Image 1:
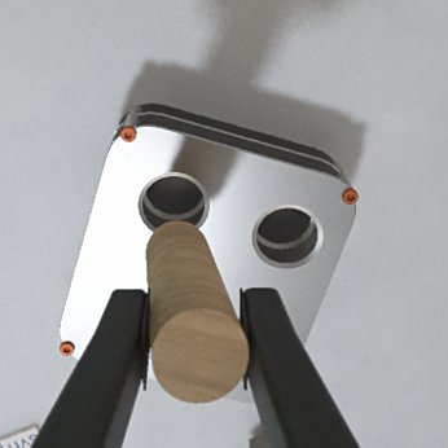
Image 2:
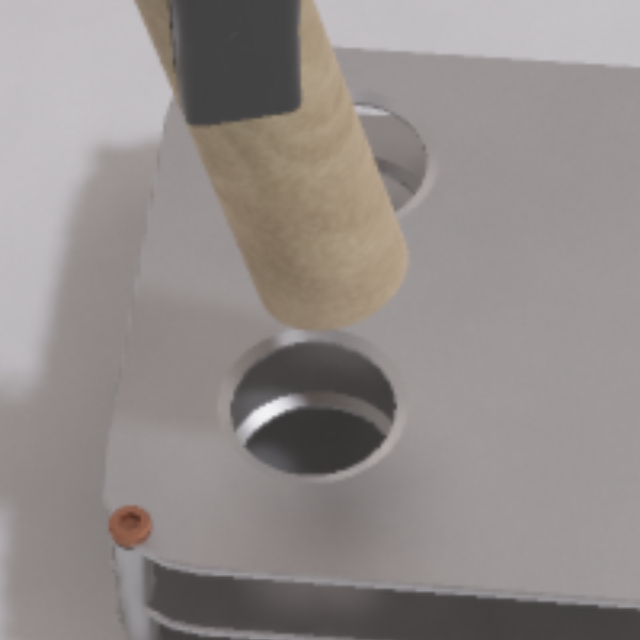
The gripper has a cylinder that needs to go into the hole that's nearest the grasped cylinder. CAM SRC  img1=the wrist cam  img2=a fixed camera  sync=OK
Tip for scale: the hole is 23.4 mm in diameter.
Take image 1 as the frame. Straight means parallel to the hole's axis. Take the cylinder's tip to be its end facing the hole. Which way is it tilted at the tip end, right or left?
left

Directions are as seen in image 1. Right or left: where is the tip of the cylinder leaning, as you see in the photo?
left

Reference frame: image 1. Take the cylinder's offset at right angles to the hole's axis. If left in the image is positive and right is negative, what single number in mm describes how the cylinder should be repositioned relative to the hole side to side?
+2.2 mm

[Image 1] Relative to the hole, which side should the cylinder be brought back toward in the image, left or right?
Left

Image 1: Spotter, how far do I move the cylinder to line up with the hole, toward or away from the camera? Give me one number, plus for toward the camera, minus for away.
+3.8 mm

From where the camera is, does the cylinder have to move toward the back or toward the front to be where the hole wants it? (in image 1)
front

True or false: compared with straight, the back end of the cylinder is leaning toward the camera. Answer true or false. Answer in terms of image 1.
true
